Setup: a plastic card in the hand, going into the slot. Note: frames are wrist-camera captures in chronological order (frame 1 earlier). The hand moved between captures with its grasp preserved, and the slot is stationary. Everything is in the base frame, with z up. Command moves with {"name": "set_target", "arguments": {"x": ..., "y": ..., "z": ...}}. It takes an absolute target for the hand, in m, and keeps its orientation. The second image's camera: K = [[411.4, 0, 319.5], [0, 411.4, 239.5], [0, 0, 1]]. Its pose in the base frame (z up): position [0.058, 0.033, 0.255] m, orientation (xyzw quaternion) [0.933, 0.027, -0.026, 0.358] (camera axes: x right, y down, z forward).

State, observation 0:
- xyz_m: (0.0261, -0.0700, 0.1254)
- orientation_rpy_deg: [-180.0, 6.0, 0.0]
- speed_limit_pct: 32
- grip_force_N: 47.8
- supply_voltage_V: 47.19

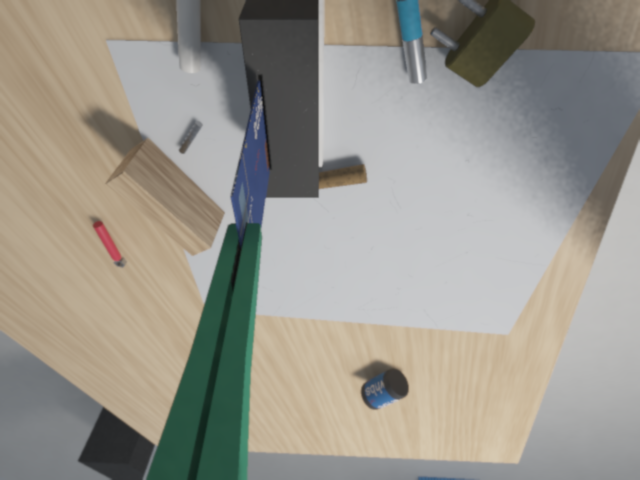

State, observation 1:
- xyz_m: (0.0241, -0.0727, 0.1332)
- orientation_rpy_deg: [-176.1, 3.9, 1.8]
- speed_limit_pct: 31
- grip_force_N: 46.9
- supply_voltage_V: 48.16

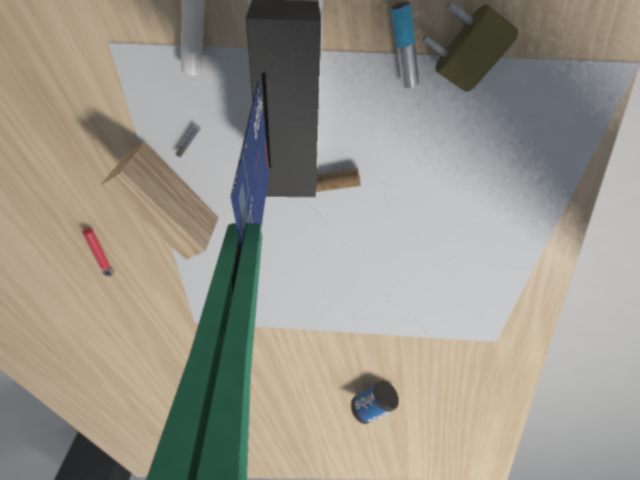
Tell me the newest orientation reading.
[-176.1, 3.9, 1.8]
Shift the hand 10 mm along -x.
{"name": "set_target", "arguments": {"x": 0.0141, "y": -0.0727, "z": 0.1332}}
